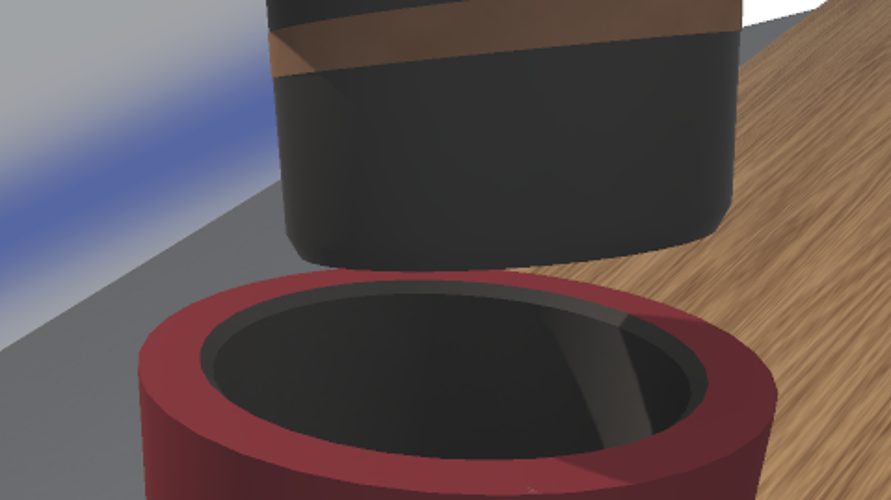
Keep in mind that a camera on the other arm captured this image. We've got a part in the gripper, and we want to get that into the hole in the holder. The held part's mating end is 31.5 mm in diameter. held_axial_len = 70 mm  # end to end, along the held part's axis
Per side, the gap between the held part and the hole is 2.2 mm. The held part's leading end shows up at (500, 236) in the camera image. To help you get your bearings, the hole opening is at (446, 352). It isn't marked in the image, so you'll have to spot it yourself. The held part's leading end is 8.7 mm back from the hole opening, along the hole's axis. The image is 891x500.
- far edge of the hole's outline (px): (456, 283)
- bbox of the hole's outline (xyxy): [213, 283, 692, 452]
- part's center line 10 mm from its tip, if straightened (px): (514, 93)
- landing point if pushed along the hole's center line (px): (489, 347)
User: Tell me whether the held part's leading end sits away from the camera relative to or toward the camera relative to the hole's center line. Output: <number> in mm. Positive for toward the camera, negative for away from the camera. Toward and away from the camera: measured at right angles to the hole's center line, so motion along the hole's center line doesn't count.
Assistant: -1.7
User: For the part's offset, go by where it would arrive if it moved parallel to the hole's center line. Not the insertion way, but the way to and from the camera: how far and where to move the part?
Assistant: 1.7 mm closer to the camera
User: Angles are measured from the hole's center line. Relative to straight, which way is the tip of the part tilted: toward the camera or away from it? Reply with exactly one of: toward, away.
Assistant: toward
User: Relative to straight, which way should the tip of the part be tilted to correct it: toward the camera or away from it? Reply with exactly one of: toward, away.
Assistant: away
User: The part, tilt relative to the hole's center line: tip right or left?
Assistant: right
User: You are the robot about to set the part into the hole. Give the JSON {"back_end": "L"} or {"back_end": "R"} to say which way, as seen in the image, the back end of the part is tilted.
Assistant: {"back_end": "L"}
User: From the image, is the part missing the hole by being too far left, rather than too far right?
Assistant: No
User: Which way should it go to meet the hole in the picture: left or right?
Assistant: Left
